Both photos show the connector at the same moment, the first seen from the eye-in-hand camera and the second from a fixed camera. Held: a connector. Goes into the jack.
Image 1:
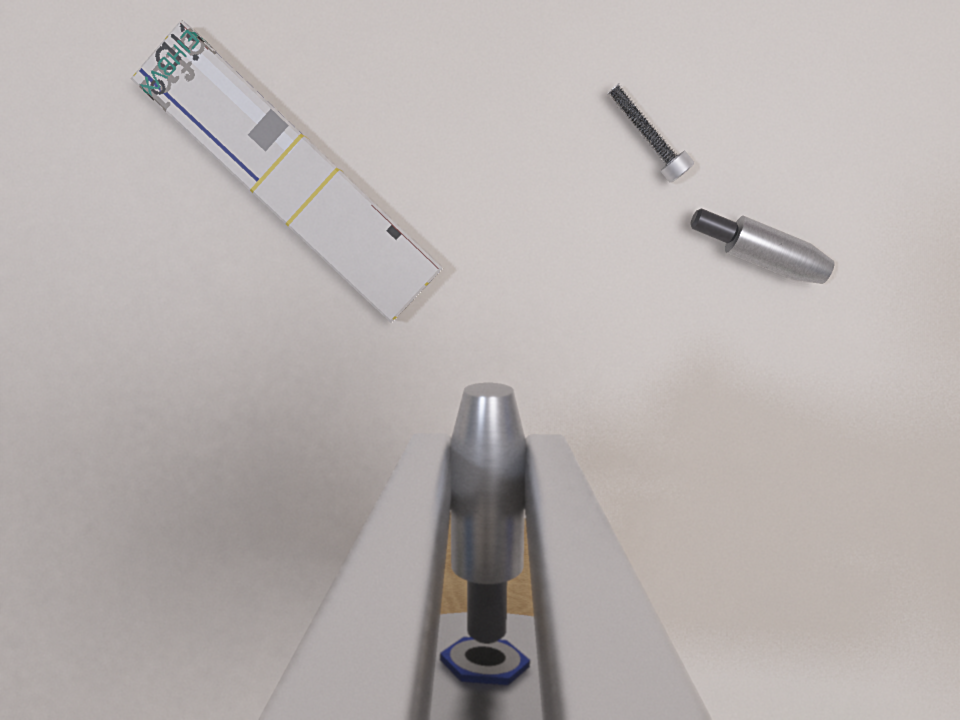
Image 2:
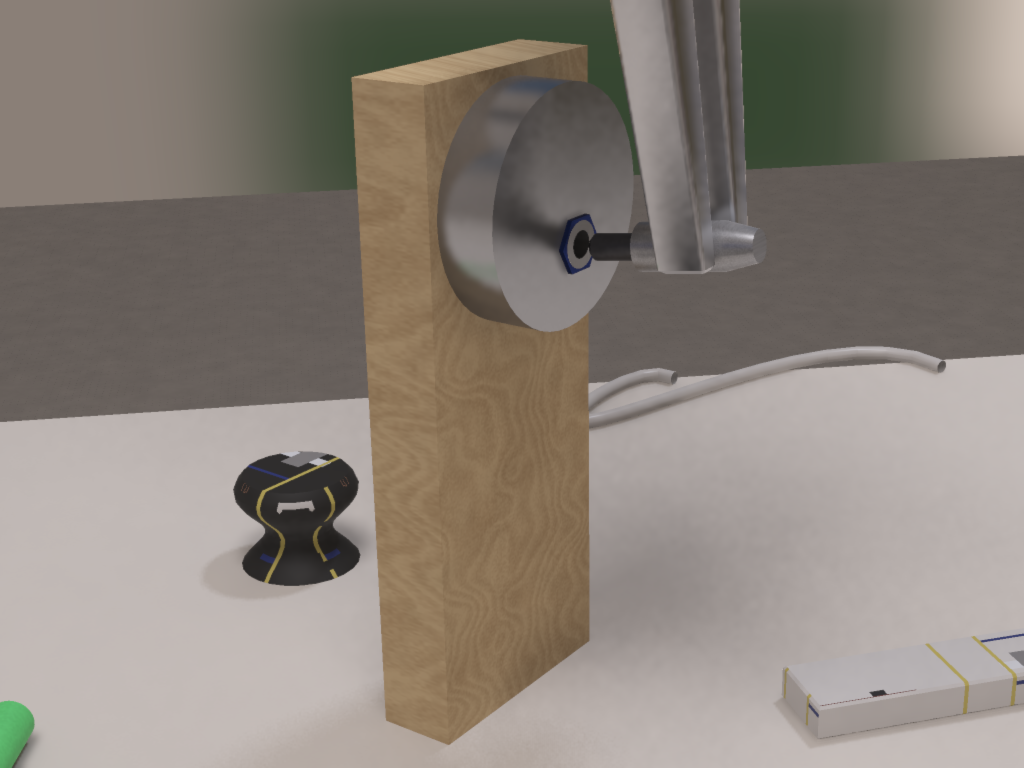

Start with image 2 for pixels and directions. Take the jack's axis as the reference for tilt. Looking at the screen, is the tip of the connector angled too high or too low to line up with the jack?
Too low
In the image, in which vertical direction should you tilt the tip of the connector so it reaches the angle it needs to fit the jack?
Up
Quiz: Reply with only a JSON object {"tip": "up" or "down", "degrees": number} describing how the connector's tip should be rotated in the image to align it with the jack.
{"tip": "up", "degrees": 9}
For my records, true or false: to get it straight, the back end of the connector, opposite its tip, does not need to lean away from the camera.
True
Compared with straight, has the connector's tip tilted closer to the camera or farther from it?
Closer to the camera.
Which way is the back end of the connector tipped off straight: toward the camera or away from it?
The back end is tipped away from the camera.
